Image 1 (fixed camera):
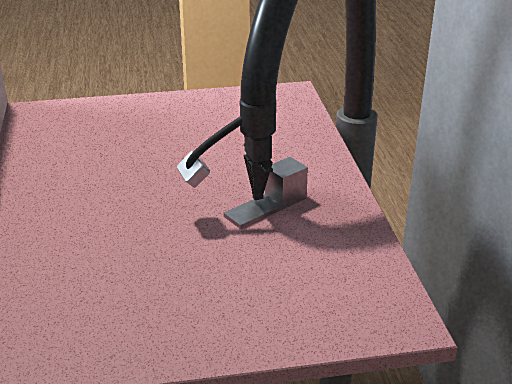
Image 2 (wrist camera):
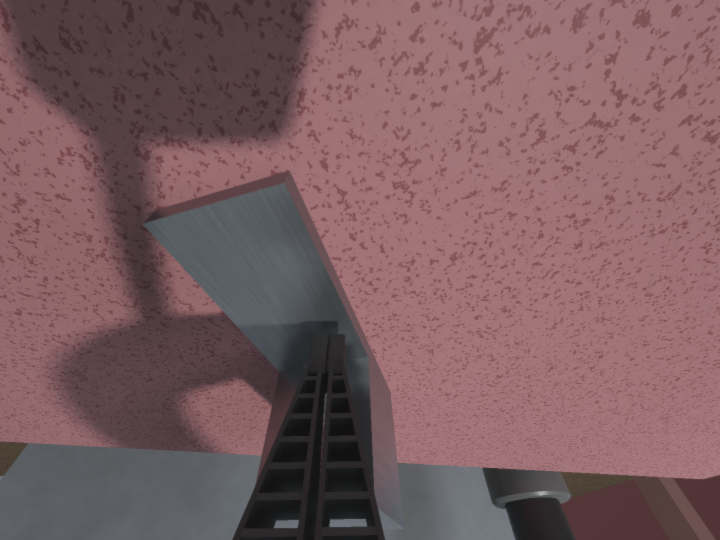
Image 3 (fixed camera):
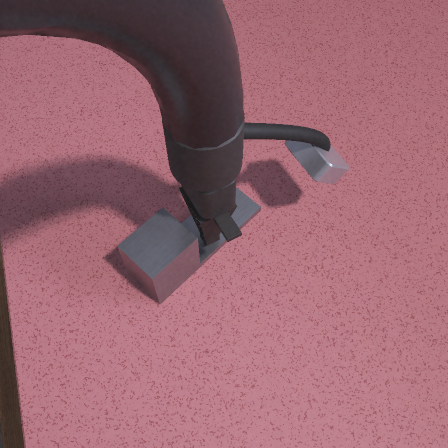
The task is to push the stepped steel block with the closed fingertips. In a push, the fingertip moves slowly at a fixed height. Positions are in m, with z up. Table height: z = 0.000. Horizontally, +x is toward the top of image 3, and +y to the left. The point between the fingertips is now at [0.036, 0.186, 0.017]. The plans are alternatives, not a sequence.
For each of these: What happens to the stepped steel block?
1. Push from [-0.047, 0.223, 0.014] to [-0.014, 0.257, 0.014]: It slides, and turns clockwise by about 30° (seen from above).
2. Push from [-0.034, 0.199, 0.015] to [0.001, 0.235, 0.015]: It slides, and turns clockwise by about 20° (seen from above).
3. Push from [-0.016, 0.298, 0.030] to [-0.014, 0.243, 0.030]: It slides, and turns counterclockwise by about 10° (seen from above).
